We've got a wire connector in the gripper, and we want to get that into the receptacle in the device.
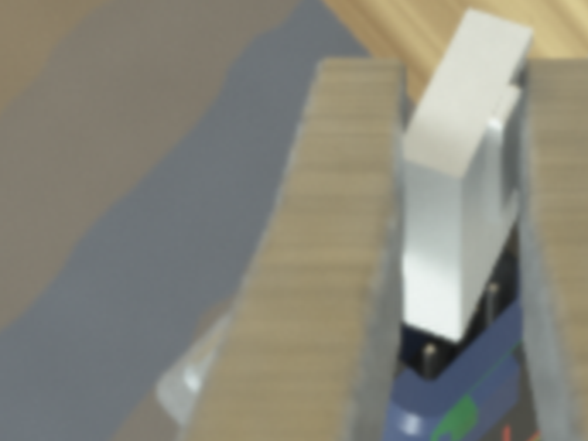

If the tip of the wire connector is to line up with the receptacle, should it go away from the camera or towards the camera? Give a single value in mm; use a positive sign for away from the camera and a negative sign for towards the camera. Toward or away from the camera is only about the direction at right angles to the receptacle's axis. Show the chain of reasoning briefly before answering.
Tip at (462, 266), receptacle at (462, 309)
Gap along the axis ≈ 7.9 mm
Pushed straight in, it lands at (461, 310)
Its miss has a component of 1.0 px towards the camera
Scale that way ≈ 9.3 px/mm
Offset = 1.0 / 9.3 = 0.1 mm
So: +0.1
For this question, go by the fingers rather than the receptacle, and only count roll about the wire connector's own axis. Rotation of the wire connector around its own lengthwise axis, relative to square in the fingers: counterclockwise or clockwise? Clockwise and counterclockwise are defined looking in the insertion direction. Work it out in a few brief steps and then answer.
Across its tip, its midline runs from (434, 256) to (489, 275)
Square in the fingers, that would run from (432, 265) to (491, 266)
So it's rolled about 22° clockwise
So: Clockwise
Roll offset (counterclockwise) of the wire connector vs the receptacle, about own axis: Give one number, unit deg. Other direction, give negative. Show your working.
Across its tip, its midline runs from (434, 256) to (489, 275)
Matched to the receptacle, that would run from (440, 248) to (484, 283)
So it's rolled about 20° counterclockwise
So: +20
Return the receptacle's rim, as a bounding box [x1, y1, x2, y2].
[380, 237, 541, 385]
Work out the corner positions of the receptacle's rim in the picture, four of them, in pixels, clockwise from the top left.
(380, 344), (492, 237), (541, 275), (430, 385)
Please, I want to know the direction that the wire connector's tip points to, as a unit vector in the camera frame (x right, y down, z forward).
[-0.01, 0.70, 0.72]
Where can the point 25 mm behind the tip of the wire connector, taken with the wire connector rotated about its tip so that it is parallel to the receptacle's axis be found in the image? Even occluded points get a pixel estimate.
(466, 105)
